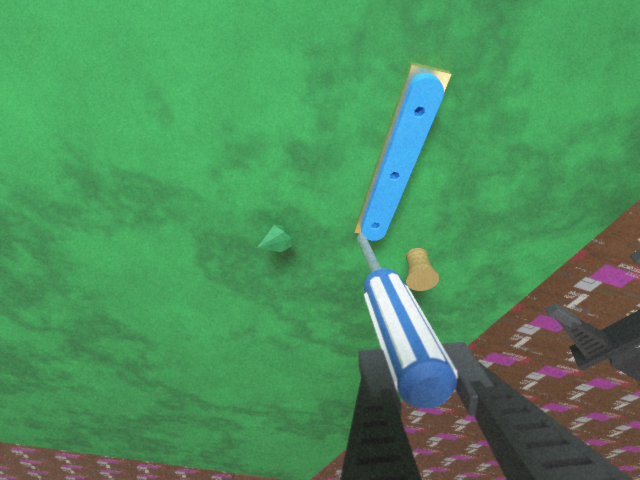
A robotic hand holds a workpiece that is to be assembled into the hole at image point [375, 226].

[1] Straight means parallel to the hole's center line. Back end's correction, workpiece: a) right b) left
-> b

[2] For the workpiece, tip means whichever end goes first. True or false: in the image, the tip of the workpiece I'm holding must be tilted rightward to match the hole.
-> True

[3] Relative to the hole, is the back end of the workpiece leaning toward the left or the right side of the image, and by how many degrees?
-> Toward the right side, 8 degrees

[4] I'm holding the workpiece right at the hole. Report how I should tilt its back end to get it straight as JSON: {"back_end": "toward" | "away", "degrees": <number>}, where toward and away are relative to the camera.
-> {"back_end": "away", "degrees": 19}

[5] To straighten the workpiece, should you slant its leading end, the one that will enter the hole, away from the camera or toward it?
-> toward

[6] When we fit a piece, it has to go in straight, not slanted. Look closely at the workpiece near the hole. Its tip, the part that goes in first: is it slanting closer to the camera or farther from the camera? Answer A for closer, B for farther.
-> B

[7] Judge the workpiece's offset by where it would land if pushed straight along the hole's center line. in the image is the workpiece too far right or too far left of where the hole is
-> too far left

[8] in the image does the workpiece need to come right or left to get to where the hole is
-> right

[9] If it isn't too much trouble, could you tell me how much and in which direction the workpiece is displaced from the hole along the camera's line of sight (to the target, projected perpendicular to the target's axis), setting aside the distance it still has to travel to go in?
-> 11.9 mm toward the camera

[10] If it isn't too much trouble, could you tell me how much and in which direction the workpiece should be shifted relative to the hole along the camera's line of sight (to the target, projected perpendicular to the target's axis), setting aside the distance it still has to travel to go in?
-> 11.9 mm away from the camera

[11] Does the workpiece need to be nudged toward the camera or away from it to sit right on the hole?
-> Away from it
